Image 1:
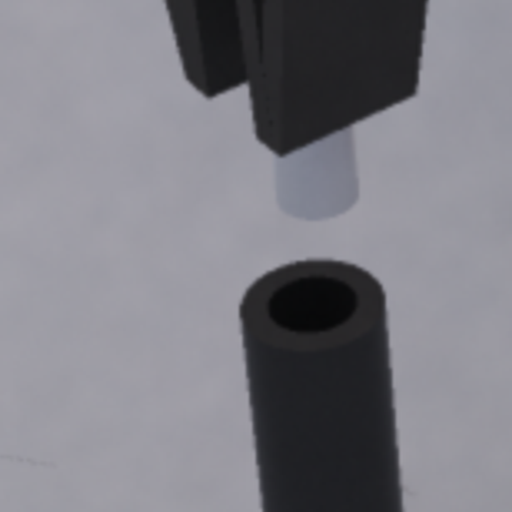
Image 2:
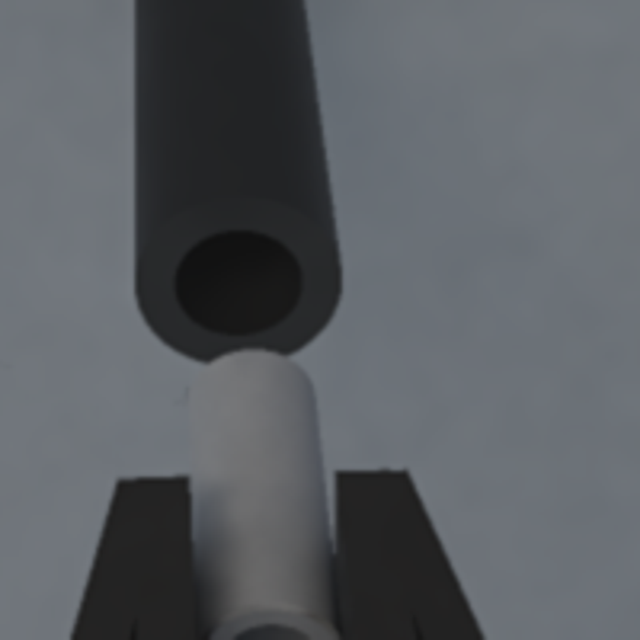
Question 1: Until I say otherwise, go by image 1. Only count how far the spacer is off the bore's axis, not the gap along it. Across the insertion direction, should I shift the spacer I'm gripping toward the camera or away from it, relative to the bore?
I should shift it toward the camera.
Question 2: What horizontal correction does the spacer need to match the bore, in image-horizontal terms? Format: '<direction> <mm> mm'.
left 1.6 mm
